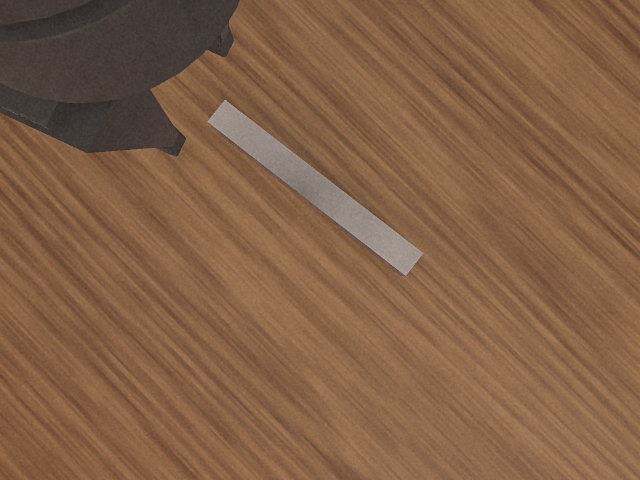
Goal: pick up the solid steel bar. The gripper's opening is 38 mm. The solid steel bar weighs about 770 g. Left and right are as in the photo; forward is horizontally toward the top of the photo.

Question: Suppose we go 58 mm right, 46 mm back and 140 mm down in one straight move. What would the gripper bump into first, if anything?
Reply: Nothing
